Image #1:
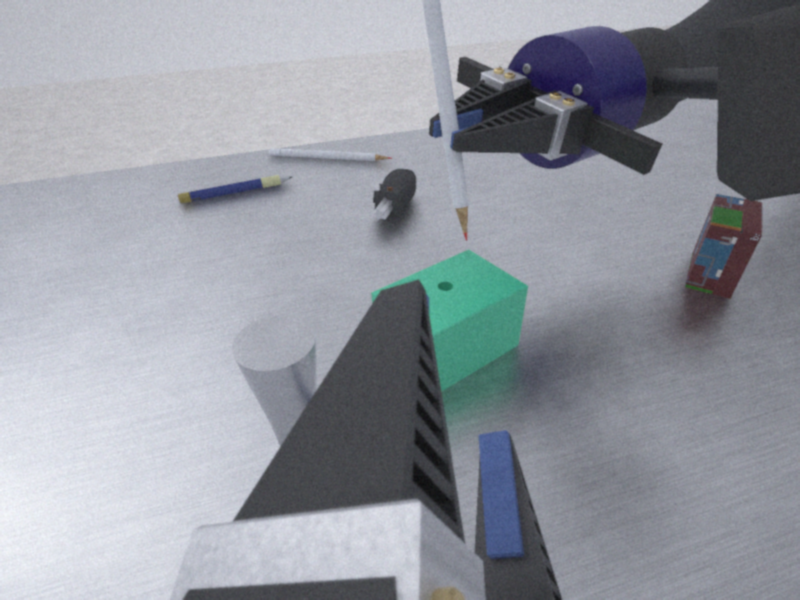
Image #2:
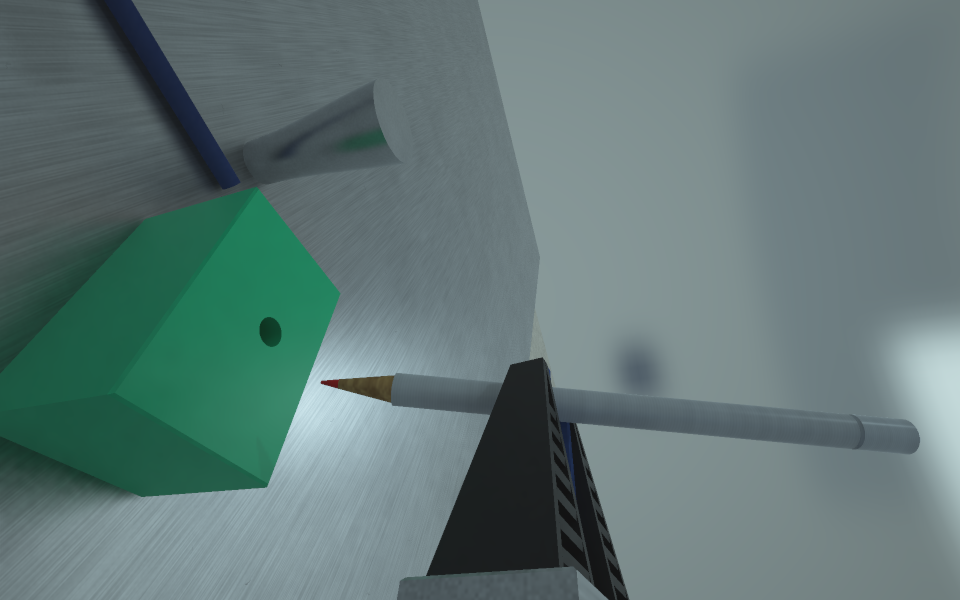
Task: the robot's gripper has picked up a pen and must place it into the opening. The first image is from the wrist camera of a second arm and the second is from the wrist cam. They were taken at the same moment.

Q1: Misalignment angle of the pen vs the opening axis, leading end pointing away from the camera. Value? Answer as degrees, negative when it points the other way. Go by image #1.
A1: -16

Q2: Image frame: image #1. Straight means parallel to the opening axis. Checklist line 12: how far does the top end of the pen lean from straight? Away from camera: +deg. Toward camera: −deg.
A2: 16°

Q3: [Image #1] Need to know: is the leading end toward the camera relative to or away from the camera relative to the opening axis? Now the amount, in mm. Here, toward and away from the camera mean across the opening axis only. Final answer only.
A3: 13.8 mm away

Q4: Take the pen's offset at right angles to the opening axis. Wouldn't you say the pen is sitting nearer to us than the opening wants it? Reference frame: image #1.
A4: No

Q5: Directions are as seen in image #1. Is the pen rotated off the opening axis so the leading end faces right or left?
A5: right

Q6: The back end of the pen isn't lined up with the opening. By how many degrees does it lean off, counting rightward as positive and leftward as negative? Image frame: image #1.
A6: -11°
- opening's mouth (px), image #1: [445, 286]
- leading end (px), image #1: [466, 240]
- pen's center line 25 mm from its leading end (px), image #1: [459, 191]
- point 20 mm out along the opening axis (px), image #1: [446, 252]
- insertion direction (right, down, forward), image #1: [0.03, 0.80, 0.60]
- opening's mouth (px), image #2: [270, 331]
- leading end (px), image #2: [321, 382]
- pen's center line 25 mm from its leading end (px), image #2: [425, 392]
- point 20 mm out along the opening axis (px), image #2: [335, 319]
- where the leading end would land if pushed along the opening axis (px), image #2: [255, 391]
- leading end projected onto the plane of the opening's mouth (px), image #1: [464, 271]

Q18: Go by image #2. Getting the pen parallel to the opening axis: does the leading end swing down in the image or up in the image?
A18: down

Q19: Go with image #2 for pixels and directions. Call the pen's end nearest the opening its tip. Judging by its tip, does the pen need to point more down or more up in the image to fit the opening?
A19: down

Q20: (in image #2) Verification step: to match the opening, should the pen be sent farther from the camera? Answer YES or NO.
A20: YES

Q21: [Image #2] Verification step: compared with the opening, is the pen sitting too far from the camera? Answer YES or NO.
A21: NO
